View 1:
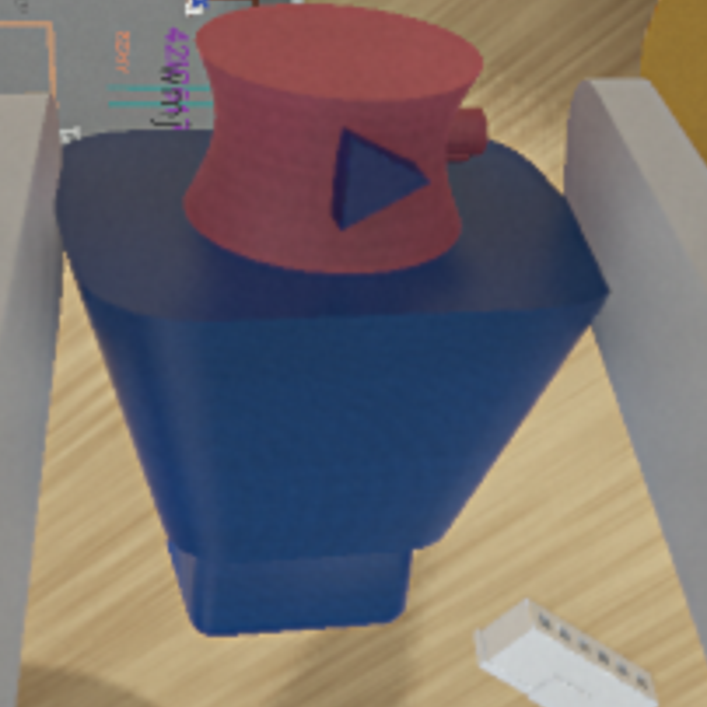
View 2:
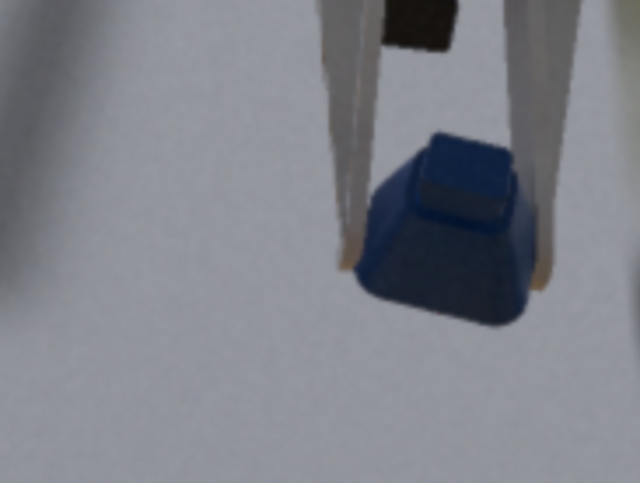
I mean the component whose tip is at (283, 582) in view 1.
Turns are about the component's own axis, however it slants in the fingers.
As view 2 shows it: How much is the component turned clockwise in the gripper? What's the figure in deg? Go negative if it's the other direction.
+11
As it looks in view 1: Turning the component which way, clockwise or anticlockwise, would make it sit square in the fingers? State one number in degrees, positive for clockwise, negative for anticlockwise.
+11
